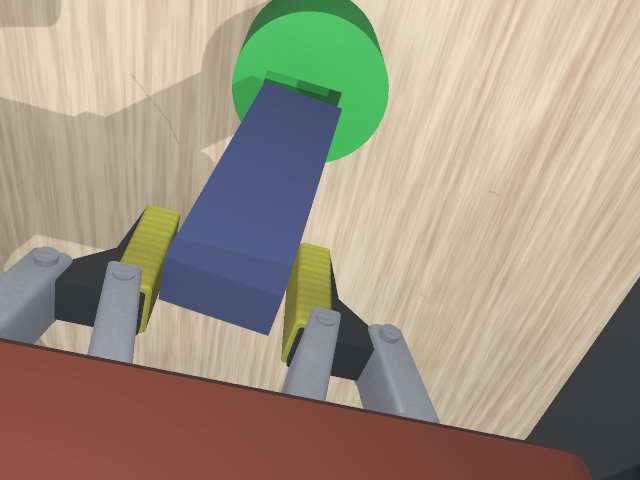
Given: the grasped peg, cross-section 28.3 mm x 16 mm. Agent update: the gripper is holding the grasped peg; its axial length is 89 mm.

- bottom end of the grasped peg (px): x=298, y=113
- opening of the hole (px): x=298, y=101
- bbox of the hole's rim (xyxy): [256, 69, 342, 131]
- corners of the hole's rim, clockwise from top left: x=266, y=69, x=342, y=92, x=328, y=131, x=256, y=111
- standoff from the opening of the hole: 14 mm
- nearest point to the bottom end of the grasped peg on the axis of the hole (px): x=297, y=116
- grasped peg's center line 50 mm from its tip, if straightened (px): x=292, y=184
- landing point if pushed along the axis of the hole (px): x=299, y=99

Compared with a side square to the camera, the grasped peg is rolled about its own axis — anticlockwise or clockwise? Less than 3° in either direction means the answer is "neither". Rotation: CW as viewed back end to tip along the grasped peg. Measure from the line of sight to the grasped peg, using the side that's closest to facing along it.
anticlockwise

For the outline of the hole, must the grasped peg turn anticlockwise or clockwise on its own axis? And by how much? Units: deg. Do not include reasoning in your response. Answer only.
0°

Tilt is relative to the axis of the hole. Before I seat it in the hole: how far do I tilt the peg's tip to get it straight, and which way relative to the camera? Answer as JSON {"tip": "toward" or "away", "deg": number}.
{"tip": "away", "deg": 7}

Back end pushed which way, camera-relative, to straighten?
Toward the camera.

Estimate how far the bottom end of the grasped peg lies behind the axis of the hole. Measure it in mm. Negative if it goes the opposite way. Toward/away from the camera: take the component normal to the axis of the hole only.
-1

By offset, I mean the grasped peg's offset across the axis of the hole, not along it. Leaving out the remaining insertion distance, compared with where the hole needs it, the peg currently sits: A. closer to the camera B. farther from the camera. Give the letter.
A

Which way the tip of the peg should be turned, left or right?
It should be turned to the left.

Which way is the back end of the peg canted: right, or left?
It's canted left.
